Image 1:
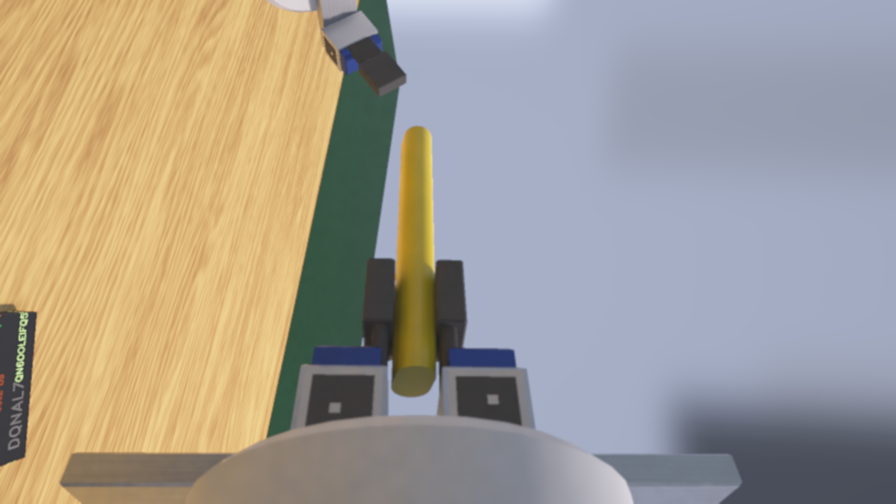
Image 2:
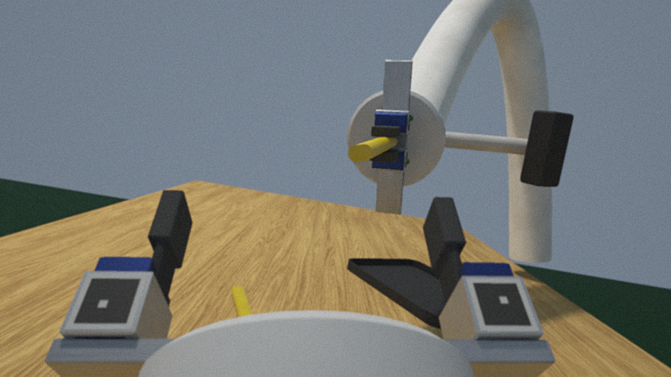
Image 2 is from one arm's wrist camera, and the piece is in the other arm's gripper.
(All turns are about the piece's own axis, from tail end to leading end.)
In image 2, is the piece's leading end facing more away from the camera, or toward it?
toward
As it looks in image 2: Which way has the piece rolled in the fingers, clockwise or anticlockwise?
anticlockwise
